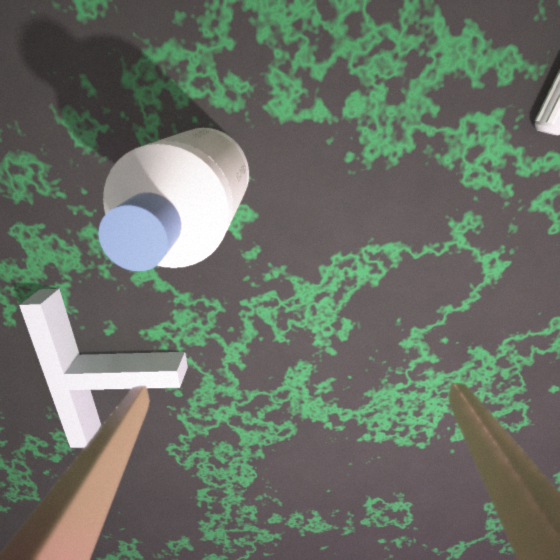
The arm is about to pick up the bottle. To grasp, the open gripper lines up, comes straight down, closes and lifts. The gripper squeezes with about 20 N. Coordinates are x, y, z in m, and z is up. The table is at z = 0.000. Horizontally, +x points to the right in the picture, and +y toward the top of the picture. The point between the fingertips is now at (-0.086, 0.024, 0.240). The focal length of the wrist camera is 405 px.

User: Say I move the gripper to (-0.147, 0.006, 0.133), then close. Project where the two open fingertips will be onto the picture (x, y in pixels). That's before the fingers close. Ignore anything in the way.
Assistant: (97, 273) and (234, 270)

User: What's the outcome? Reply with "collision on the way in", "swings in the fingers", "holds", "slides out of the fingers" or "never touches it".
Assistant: never touches it

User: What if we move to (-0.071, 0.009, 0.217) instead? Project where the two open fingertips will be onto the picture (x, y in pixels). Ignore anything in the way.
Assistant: (229, 383) and (462, 381)

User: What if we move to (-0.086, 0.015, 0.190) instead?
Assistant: (197, 319) and (393, 316)

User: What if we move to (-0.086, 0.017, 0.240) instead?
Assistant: (151, 416) and (444, 414)
